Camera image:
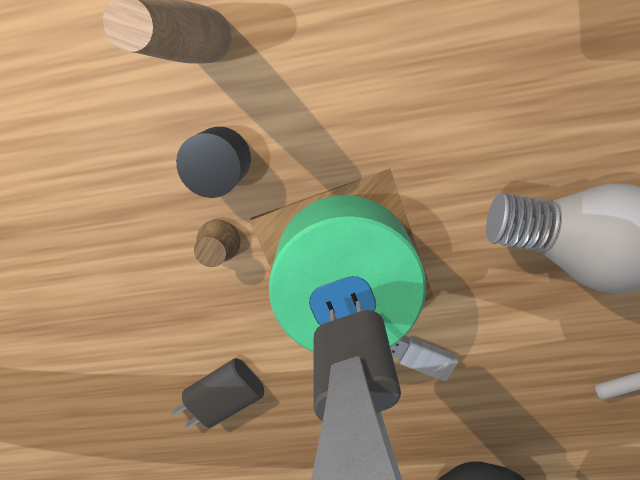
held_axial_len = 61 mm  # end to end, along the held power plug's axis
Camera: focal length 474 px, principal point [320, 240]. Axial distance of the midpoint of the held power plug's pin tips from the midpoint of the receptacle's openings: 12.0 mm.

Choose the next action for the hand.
Tilt the held power plug's back end 3° toward the camera, pivoting on its tip. Shift the held power plug 0.1 cm left and 0.2 cm away from the camera. Then push it straight in.
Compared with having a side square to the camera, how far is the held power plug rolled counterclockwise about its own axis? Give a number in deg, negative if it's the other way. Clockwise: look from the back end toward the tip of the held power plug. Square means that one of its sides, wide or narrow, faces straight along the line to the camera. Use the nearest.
14
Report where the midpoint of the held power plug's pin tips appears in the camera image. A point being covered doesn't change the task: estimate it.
[346, 310]
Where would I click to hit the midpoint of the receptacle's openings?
[342, 303]
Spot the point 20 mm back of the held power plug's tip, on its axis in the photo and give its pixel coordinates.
[349, 335]
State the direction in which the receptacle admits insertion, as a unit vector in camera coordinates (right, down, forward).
[0.01, -0.34, 0.94]
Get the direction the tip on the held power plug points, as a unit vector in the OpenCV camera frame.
[-0.01, -0.39, 0.92]
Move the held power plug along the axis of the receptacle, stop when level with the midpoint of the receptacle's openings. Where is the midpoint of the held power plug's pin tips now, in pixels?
[345, 298]
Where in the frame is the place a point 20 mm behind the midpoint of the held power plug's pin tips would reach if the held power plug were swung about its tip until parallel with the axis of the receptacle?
[348, 332]
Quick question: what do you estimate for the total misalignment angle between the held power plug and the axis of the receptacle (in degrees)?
3
